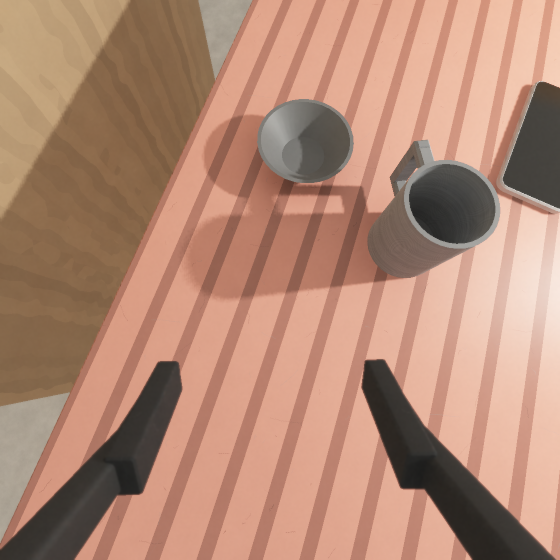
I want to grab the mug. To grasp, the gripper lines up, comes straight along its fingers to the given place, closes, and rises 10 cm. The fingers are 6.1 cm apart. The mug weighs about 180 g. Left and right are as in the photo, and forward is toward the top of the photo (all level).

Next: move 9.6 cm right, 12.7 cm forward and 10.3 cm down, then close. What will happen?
It's held firmly, and lifts cleanly.

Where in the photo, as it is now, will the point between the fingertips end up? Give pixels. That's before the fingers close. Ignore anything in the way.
(398, 191)

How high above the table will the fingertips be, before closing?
6.8 cm
